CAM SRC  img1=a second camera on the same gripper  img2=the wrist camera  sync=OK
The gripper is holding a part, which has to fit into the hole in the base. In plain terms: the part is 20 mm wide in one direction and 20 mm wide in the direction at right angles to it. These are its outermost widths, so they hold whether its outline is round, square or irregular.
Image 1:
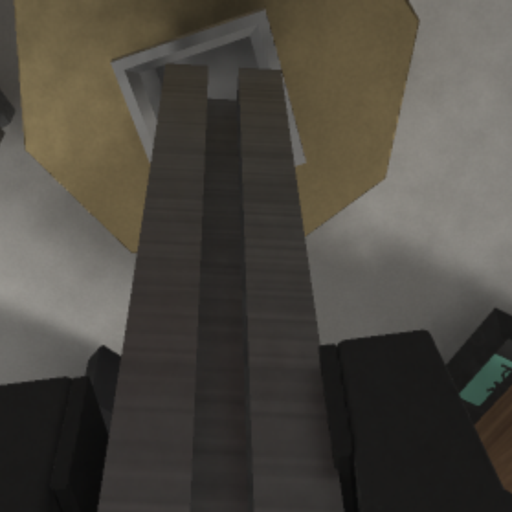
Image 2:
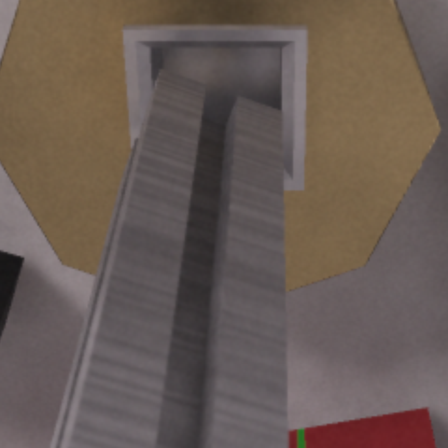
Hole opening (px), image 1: [211, 114]
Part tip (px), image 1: [220, 123]
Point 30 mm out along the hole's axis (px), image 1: [209, 184]
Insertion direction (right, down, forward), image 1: [0.00, -0.66, 0.75]
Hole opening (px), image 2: [217, 113]
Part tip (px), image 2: [200, 143]
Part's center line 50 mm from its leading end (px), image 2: [174, 340]
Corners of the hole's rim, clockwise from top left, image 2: [148, 52], [282, 52], [281, 170], [155, 169]
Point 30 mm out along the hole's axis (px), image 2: [207, 205]
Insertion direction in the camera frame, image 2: [0.01, -0.49, 0.87]
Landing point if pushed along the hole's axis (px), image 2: [204, 119]
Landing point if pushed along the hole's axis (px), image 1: [220, 105]
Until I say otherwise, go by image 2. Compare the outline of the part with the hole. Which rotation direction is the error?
Clockwise
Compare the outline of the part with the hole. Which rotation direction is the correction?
Counterclockwise
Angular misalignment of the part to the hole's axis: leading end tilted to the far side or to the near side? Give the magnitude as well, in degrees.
0 degrees
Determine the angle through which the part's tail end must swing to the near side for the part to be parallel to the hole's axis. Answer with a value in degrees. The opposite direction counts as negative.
0
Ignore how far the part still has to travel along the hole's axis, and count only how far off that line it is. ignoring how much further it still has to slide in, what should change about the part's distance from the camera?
make it closer
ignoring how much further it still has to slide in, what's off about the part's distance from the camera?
it's too far
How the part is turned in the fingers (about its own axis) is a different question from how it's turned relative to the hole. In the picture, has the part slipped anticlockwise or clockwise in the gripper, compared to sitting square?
clockwise
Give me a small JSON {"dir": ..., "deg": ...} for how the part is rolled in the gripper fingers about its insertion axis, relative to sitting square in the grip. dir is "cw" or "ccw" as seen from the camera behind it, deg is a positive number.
{"dir": "cw", "deg": 12}
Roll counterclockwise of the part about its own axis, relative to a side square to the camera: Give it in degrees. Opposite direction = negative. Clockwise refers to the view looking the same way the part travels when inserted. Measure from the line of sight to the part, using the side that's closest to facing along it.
-12
